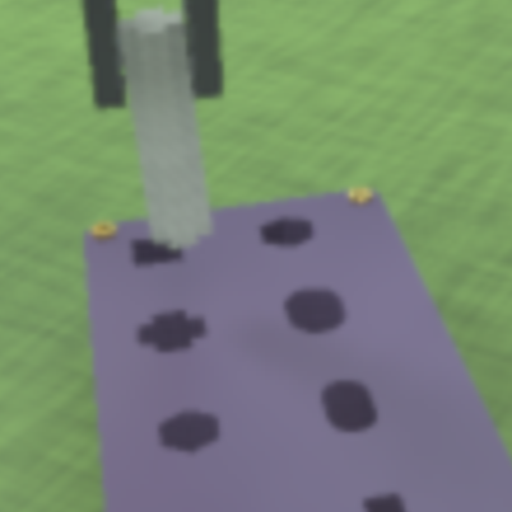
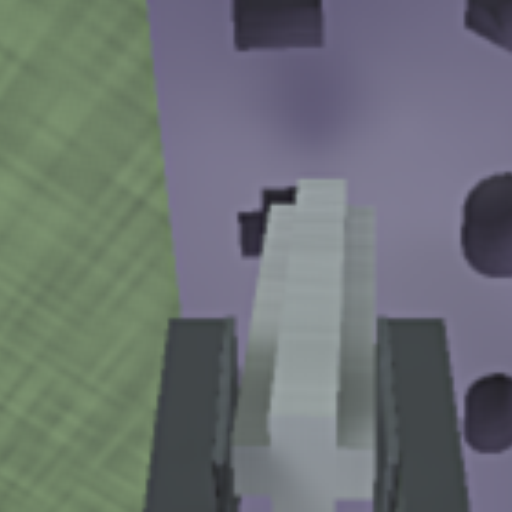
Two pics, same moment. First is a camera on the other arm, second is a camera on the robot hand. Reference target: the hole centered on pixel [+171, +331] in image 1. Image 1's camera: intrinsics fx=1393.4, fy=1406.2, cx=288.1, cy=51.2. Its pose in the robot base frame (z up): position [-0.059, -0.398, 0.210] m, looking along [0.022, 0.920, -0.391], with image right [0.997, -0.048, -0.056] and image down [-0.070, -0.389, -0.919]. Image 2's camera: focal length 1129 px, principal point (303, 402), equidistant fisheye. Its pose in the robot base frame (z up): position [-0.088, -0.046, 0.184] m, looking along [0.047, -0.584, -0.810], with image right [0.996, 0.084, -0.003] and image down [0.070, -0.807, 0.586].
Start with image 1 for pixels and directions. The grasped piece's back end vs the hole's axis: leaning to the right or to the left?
Left
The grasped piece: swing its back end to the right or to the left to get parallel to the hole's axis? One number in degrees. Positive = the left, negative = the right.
-3
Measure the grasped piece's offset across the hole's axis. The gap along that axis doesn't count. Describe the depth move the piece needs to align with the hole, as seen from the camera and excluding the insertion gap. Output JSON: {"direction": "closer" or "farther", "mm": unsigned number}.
{"direction": "closer", "mm": 11.1}
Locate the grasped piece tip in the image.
(182, 231)
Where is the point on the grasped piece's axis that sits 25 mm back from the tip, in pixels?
(167, 134)
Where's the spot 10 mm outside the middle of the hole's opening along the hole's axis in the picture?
(168, 293)
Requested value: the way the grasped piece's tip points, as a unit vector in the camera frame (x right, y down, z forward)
[0.10, 0.91, 0.40]
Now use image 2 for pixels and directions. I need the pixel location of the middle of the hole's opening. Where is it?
(290, 233)
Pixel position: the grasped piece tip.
(322, 225)
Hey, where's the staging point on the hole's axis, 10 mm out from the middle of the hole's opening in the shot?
(289, 264)
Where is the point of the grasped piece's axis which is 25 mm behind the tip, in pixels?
(314, 322)
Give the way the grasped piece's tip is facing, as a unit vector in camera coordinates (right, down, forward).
[0.05, -0.59, 0.81]
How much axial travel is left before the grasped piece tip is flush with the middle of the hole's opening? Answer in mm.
19.2 mm
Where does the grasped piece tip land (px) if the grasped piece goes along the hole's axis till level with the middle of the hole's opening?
(320, 168)
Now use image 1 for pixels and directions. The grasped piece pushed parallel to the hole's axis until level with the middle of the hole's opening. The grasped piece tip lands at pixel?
(189, 302)
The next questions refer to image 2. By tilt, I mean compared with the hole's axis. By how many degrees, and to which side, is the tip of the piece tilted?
3° to the right
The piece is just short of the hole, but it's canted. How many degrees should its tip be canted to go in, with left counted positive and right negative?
+3°
